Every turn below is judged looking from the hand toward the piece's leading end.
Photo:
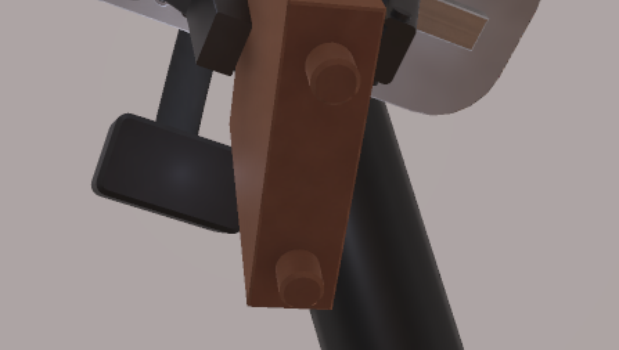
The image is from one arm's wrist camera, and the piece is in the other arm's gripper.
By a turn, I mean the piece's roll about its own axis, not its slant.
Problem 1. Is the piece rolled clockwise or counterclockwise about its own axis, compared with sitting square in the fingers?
clockwise
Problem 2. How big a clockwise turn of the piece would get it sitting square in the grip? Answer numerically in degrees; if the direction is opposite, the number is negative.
-16
